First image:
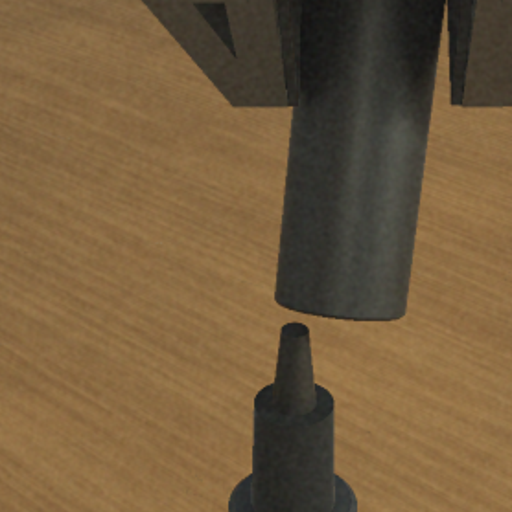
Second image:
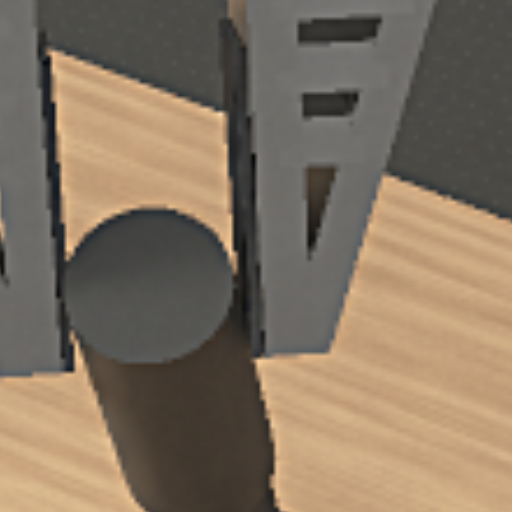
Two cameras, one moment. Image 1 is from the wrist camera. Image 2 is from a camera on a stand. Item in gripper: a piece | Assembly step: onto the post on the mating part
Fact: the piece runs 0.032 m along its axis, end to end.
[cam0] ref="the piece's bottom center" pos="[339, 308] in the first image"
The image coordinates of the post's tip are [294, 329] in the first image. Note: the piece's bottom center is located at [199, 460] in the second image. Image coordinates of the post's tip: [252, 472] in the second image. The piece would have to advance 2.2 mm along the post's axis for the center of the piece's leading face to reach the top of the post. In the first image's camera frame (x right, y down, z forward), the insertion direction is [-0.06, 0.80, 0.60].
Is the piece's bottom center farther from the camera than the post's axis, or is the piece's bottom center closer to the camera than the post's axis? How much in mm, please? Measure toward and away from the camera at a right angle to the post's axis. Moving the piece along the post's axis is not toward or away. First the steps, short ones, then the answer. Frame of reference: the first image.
The first image: bottom at [339, 308], post at [294, 329]
The second image: bottom at [199, 460], post at [252, 472]
Let g be the gap along the axis, d the offset away from the first image's camera, and s the offset to the right in the first image
s ≈ 3.9 mm
In the first image it looks 1.9 mm out along the axis: 0.84 g + 0.53 d - 0.01 s = 1.9
In the second image it looks 1.3 mm out along the axis: 0.69 g - 0.72 d - 0.04 s = 1.3
Solving: g = 2.2 mm, d = 0.1 mm
Answer: farther, 0.1 mm
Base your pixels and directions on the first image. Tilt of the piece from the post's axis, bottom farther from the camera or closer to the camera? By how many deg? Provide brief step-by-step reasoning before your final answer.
If it were straight, the piece would be seen about 59° from end-on
It's seen about 81° from end-on
Its back end leans 81 - 59 = 22° farther from the camera, so its bottom points closer to the camera
Answer: closer, 22 degrees
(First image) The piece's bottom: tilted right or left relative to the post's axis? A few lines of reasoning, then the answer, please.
Bottom at [339, 308]
20 mm back along its center line: [366, 70]
If it were straight, that would be at [348, 83]
The difference has a component of 20.2 px right
At about 12.62 px/mm, that's 20.2 / 12.62 = 1.6 mm
Its back end leans asin(1.6 / 20) = 5° that way, so its bottom points left
Answer: left
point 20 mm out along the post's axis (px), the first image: [297, 110]
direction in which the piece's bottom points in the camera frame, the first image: [-0.12, 0.96, 0.25]
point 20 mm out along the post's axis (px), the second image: [233, 280]
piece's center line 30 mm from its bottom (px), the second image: [152, 298]
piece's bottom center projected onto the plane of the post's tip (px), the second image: [202, 480]
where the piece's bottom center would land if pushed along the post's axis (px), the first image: [339, 330]
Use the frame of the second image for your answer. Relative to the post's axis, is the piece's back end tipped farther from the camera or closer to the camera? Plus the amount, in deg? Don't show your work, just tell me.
closer, 22 degrees
